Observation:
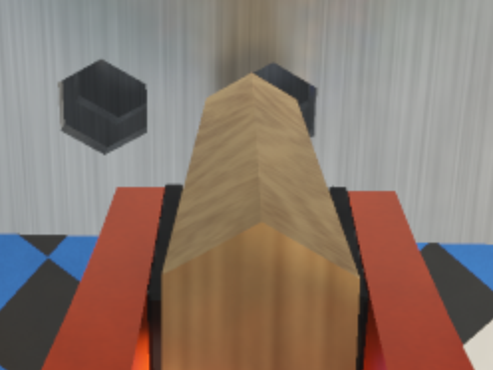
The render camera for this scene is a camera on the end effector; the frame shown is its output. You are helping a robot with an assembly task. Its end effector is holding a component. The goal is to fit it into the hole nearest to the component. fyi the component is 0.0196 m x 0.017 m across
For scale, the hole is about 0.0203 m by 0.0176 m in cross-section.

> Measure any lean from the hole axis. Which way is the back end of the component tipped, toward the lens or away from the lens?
Toward the lens
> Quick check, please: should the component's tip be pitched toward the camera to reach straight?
Yes
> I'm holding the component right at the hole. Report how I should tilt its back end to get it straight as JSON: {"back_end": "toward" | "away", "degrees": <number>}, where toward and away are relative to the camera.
{"back_end": "away", "degrees": 9.5}
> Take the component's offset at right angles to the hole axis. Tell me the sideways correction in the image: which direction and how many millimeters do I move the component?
Right, 4.2 mm
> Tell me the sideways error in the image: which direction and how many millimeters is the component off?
Left, 4.2 mm
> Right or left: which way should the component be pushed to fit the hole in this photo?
It should be pushed to the right.
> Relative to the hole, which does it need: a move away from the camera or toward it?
away
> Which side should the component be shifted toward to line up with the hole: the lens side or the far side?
the far side
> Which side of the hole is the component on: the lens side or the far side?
the lens side
